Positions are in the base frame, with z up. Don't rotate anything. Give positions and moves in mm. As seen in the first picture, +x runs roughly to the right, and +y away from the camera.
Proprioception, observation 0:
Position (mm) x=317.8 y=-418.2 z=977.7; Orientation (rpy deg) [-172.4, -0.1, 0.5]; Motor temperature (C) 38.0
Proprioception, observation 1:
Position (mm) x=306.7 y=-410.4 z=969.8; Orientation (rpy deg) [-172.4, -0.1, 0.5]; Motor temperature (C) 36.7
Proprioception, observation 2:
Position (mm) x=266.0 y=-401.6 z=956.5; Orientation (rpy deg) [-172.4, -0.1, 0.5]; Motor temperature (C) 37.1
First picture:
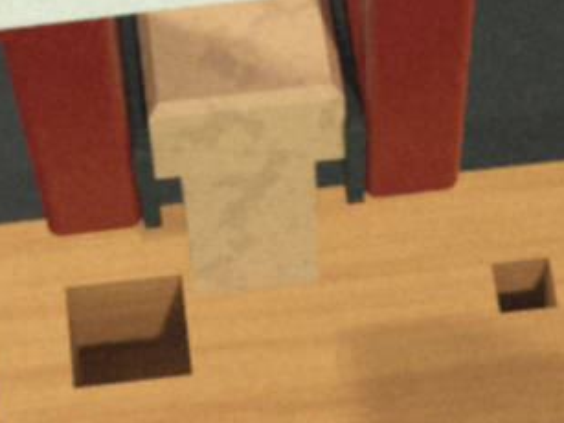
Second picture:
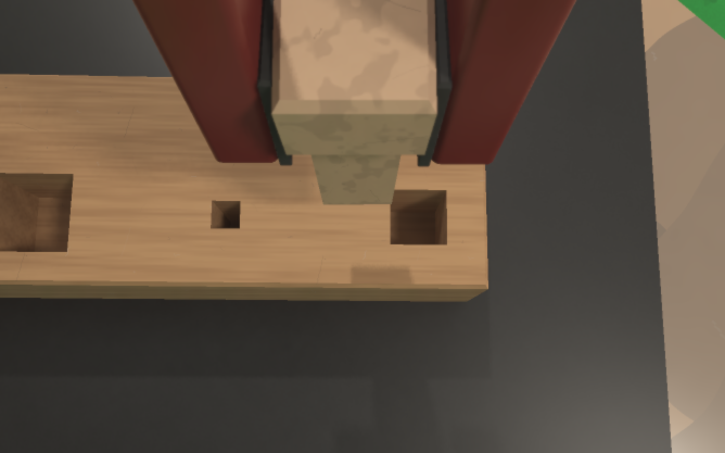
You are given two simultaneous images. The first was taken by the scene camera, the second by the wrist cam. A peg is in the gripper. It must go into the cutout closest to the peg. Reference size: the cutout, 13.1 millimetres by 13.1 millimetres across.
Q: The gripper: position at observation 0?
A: x=317.8 y=-418.2 z=977.7

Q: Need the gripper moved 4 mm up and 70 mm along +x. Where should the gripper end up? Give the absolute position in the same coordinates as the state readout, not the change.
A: x=336.0 y=-401.6 z=960.5

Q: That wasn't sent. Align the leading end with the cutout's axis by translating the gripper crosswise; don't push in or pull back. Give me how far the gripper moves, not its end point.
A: x=-14.2 y=2.0 z=0.0
